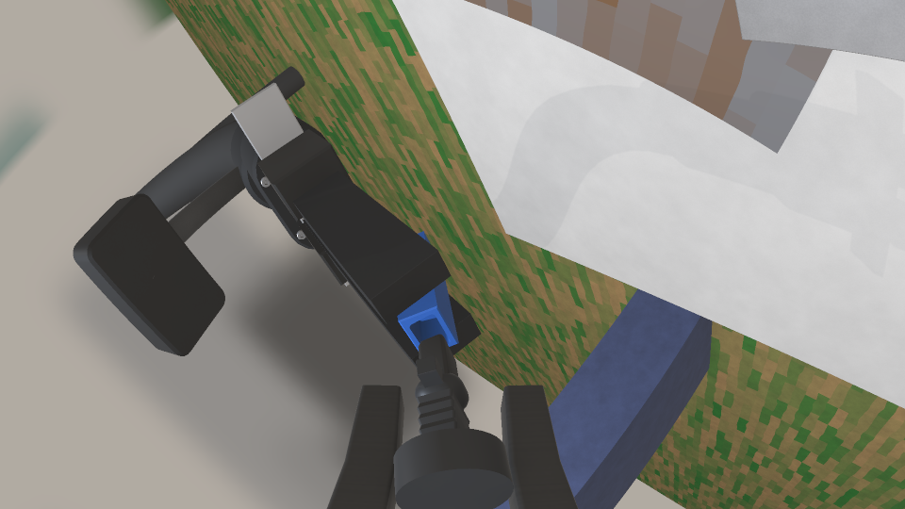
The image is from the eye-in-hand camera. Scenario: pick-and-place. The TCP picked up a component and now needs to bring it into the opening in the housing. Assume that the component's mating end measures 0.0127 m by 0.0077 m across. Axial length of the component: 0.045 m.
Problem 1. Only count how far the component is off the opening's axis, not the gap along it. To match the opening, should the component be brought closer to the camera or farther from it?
Closer

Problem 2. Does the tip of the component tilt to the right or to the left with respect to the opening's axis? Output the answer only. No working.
right

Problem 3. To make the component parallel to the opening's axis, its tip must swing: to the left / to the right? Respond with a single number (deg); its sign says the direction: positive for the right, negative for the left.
-2

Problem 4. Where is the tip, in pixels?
(436, 348)

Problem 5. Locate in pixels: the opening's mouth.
(429, 333)

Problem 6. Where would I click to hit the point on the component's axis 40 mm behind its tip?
(452, 478)

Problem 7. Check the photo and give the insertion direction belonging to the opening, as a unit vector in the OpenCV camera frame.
[-0.15, -0.59, 0.79]

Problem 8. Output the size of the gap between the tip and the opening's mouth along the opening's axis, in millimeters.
2.3 mm

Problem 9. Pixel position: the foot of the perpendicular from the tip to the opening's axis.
(430, 339)

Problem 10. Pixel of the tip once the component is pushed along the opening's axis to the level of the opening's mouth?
(435, 342)
